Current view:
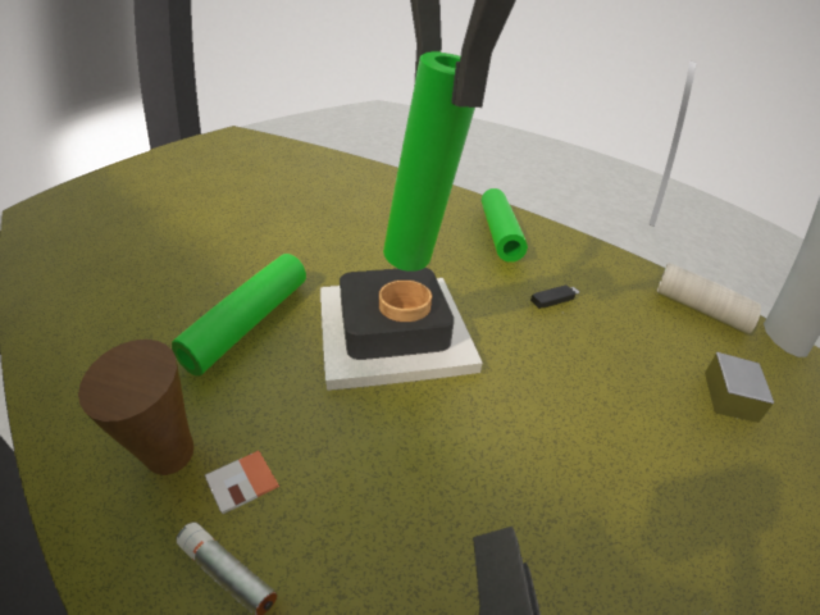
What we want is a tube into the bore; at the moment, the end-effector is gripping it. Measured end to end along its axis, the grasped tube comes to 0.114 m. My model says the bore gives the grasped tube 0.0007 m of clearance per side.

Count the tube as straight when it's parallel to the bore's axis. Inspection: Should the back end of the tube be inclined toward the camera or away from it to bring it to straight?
The back end should be inclined 14° away from the camera.
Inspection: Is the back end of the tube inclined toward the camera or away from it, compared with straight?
The back end is inclined 14° toward the camera.
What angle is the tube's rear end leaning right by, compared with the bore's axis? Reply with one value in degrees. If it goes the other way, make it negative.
8
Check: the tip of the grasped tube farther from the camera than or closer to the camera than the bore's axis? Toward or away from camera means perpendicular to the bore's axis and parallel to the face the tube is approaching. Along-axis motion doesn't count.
farther
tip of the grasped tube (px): [407, 253]
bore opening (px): [405, 294]
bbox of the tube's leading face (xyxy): [383, 237, 431, 271]
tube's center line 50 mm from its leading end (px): [424, 182]
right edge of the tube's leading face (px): [431, 256]
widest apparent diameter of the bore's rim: 48 px
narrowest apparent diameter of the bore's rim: 28 px
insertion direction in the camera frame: [-0.05, 0.79, 0.61]
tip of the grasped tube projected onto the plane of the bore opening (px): [405, 292]
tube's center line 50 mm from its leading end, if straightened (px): [411, 170]
